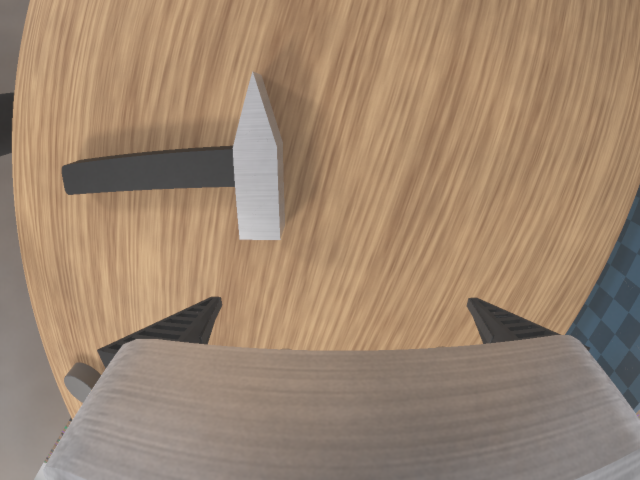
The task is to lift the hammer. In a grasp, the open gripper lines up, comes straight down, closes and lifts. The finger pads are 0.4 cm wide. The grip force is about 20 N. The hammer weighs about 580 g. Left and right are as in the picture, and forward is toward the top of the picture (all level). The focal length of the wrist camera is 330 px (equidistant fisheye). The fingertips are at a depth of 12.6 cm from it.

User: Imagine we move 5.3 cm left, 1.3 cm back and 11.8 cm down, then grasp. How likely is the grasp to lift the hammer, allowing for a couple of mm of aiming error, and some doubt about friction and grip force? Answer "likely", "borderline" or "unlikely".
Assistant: borderline
